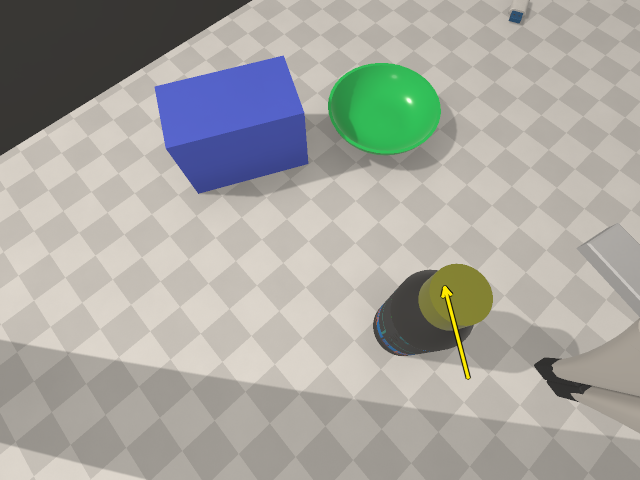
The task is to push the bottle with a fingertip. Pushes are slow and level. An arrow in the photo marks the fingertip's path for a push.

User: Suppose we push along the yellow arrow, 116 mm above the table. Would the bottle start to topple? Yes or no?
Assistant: Yes
